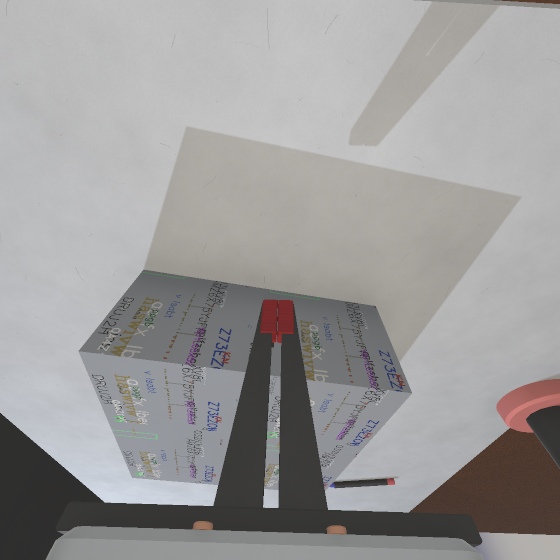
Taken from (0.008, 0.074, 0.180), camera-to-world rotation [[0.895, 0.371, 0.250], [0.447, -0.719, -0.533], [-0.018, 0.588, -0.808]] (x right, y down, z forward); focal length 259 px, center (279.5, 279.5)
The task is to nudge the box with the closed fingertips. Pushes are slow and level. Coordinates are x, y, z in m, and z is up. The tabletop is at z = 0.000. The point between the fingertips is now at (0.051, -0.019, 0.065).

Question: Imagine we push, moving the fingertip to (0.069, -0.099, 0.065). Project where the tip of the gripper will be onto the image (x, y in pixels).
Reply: (253, 381)

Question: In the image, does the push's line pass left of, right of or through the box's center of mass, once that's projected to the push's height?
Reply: Through it

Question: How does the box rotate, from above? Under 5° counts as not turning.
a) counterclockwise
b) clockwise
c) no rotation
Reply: c
